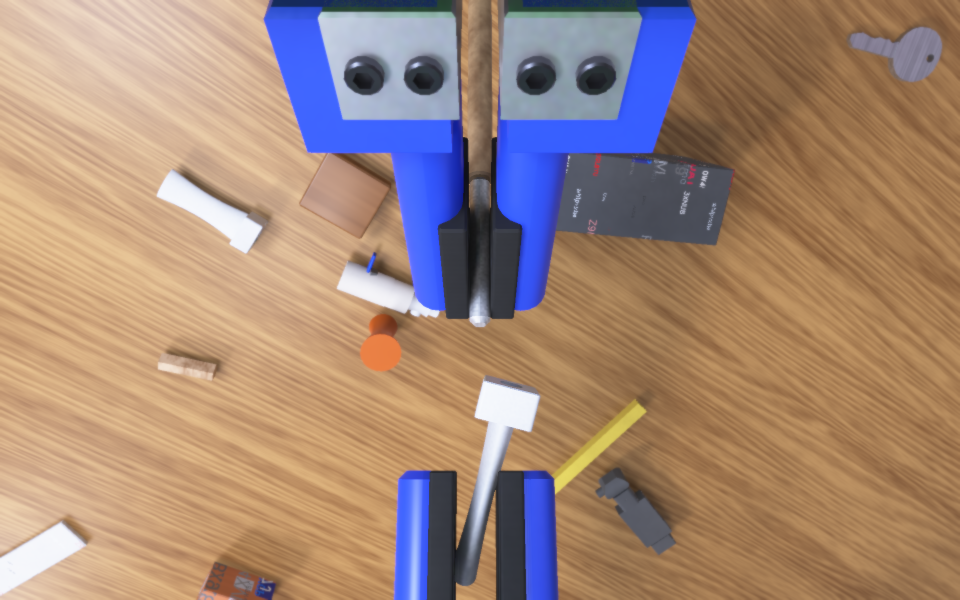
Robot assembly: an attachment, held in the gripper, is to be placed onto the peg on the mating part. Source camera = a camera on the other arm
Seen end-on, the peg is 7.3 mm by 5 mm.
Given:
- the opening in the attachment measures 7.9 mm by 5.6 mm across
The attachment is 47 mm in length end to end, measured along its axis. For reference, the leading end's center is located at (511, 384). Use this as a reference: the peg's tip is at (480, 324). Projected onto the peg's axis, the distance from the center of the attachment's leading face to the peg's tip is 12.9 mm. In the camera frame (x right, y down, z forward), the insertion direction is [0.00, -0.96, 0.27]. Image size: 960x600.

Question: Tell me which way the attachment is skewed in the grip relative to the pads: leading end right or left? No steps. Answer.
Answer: Right
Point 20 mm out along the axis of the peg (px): (480, 410)

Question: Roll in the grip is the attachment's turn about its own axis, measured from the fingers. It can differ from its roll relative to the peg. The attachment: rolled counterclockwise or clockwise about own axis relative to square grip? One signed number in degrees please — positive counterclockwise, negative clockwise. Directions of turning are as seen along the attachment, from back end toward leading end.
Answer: 1.9
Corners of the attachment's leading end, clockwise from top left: (484, 374), (536, 387), (541, 395), (483, 380)
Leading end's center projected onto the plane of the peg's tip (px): (510, 332)
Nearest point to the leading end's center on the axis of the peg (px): (480, 379)

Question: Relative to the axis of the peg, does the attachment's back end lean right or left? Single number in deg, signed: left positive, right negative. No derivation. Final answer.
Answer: 14.8

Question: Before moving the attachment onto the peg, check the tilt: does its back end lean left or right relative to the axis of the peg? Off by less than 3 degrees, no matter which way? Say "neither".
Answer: Left

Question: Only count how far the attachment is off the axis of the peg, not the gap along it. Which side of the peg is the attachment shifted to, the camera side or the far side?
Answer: The far side, 9 mm.

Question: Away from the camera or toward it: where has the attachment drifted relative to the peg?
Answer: Away from it
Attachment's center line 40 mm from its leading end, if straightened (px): (513, 560)
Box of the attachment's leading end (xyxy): [483, 374, 541, 395]

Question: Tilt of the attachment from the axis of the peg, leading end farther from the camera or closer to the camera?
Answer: Closer
